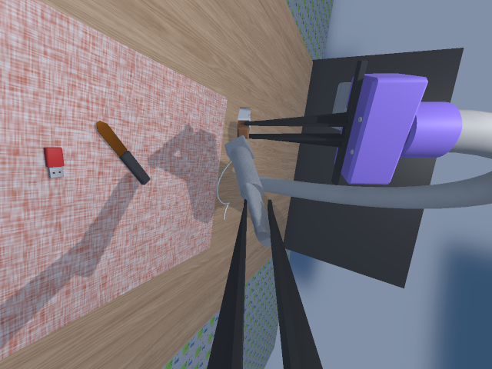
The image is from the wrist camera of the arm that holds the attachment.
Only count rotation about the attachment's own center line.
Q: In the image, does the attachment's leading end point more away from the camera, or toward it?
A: away

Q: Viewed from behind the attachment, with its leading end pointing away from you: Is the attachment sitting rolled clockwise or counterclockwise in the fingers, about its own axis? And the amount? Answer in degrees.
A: counterclockwise, 24°
